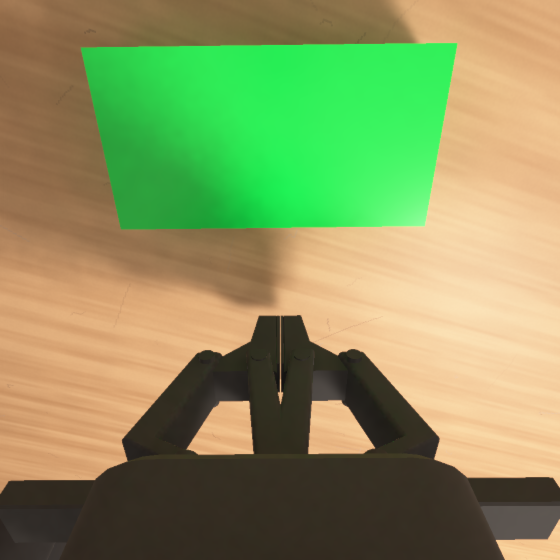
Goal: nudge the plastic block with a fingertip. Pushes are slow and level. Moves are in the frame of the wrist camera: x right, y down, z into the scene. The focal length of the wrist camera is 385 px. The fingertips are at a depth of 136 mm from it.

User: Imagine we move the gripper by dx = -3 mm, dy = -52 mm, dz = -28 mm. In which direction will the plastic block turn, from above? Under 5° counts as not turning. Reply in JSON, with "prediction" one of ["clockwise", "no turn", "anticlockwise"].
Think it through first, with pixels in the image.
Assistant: The push goes from (280, 329) to (270, 158).
In the image, it goes mostly up.
The center of mass is at (271, 138).
The push's line passes through the center of mass.
Pushing up, through the center of mass, slides it with almost no turn.
Answer: {"prediction": "no turn"}
